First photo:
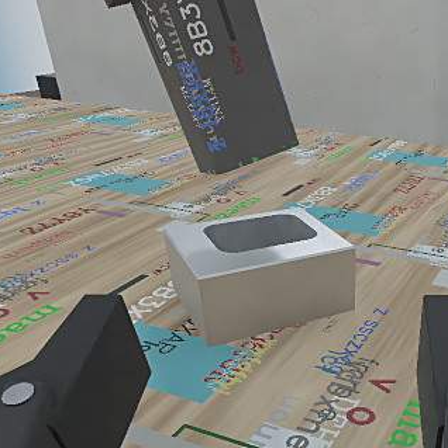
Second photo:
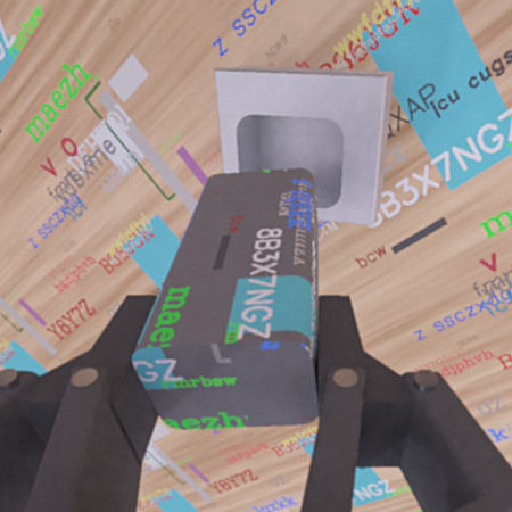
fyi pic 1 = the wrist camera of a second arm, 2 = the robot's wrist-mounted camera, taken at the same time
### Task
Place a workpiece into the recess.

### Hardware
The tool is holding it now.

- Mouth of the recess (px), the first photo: (260, 231)
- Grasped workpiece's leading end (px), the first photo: (249, 158)
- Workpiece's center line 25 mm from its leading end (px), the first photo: (226, 94)
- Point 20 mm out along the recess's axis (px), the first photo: (256, 184)
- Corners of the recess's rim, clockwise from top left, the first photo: (198, 226), (291, 212), (323, 236), (223, 255)
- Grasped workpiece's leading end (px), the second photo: (264, 209)
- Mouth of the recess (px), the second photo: (289, 163)
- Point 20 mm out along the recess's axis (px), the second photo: (273, 174)
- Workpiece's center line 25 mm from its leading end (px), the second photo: (257, 247)
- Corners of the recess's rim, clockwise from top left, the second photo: (234, 113), (345, 119), (340, 210), (240, 201)
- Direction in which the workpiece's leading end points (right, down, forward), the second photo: [0.00, -0.68, 0.74]
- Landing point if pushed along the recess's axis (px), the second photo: (286, 188)
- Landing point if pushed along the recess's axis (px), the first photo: (254, 223)
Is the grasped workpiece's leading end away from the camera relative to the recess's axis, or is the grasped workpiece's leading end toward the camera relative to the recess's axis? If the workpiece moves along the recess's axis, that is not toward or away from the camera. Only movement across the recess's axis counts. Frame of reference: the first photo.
Away
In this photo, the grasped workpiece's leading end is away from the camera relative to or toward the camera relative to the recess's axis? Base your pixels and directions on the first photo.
Away
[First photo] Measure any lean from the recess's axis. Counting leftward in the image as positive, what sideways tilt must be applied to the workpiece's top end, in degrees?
-15°
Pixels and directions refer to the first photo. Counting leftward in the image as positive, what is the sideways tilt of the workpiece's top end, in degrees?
15°
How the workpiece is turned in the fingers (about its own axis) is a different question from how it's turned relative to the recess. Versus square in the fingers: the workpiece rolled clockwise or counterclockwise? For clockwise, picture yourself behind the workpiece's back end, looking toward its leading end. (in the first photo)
Counterclockwise
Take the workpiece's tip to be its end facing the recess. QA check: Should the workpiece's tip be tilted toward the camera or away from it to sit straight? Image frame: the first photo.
The tip should be tilted 6° away from the camera.
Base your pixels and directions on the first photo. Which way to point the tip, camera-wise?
Away from the camera.
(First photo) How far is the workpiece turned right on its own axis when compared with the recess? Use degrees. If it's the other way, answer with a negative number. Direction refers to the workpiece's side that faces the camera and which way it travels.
+4
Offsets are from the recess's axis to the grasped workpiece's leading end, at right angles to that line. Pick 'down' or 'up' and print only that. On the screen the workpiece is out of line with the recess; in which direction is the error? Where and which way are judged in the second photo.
down
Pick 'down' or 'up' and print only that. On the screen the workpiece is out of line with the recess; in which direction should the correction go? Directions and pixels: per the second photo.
up
